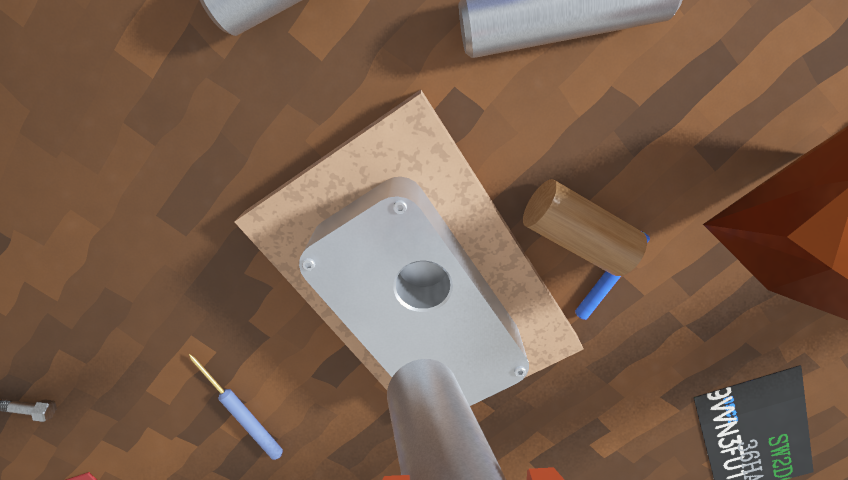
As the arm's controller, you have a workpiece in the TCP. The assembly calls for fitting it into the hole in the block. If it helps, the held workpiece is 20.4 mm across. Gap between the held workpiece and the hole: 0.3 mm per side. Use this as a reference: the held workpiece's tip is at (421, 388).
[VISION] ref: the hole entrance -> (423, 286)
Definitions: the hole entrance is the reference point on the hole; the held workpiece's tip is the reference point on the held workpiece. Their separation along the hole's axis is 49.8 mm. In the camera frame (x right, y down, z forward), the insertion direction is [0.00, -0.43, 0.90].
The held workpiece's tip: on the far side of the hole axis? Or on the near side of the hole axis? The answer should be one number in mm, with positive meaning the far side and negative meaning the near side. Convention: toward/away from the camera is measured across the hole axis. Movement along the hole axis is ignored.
4.2
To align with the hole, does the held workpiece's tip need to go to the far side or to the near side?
Near side
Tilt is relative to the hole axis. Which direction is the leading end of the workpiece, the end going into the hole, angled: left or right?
left
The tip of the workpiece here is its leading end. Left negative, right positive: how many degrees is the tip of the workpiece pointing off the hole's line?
-10°
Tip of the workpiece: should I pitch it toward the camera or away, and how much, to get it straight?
Toward, 14°
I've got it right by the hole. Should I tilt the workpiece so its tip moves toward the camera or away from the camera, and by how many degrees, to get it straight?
Tip toward the camera, 14°
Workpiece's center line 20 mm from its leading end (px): (435, 429)
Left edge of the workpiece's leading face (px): (393, 391)
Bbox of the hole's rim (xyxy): [395, 262, 450, 309]
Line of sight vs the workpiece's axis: 31°
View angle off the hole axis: 31°
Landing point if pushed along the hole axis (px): (422, 296)
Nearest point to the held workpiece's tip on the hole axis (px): (422, 377)
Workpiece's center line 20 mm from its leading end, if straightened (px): (421, 445)
